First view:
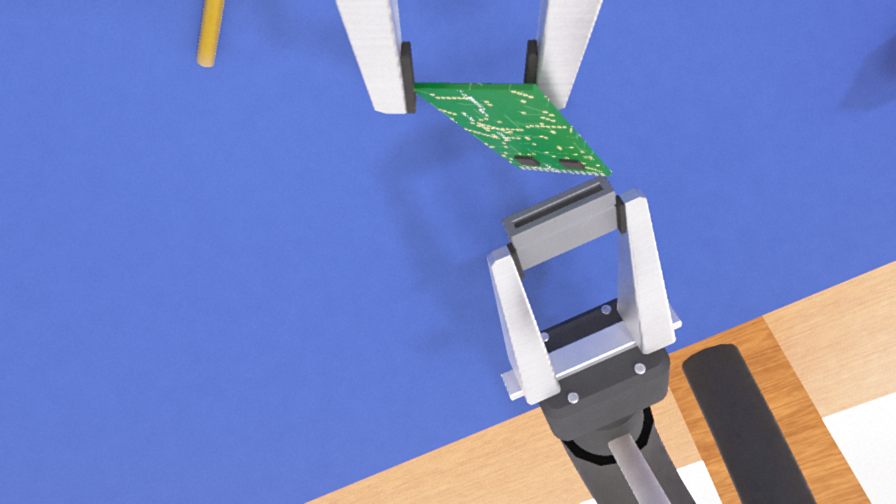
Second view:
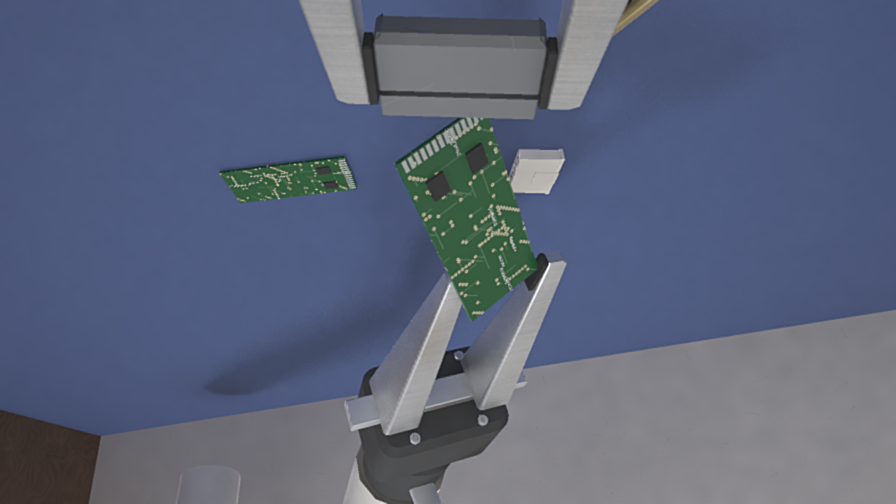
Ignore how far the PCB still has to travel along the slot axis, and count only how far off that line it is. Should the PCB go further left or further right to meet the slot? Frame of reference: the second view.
right

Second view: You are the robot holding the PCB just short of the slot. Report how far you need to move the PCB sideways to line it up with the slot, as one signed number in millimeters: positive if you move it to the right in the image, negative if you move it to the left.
+5 mm

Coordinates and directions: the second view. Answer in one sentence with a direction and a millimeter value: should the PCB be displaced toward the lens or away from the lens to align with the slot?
It should be displaced 2 mm toward the lens.

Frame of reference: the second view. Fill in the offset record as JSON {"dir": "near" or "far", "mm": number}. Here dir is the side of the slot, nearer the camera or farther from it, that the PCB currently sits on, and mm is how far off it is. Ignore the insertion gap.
{"dir": "far", "mm": 2}

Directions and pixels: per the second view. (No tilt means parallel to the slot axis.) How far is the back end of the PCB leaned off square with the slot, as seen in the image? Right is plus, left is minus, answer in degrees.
18.6°

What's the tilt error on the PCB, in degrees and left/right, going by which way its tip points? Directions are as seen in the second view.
18.6° left

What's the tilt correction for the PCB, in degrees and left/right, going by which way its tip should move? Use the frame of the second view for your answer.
18.6° right

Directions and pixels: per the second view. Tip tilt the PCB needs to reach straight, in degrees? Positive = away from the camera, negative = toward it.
-15.2°

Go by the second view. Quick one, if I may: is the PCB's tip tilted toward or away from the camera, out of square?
Away
